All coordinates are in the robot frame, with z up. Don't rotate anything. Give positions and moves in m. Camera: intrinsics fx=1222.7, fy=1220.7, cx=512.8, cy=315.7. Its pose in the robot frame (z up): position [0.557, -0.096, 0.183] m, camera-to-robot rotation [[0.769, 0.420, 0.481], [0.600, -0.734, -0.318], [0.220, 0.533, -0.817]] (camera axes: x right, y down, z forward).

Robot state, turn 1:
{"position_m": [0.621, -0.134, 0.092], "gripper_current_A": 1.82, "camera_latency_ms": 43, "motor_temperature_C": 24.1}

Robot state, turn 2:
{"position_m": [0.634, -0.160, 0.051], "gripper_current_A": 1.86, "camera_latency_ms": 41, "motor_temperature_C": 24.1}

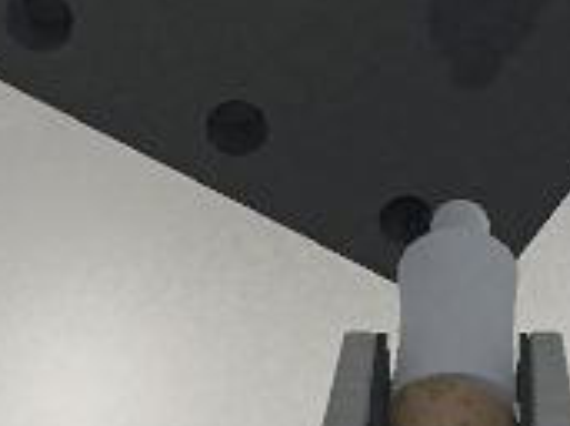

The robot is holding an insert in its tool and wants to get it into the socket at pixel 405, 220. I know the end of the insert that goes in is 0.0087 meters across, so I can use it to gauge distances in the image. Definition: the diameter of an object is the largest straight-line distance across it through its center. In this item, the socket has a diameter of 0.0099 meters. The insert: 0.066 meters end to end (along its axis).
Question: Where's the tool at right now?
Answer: [0.634, -0.160, 0.051]
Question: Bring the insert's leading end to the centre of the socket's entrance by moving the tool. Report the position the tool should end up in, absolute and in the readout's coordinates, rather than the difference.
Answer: [0.636, -0.172, 0.030]
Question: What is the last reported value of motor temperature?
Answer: 24.1 C
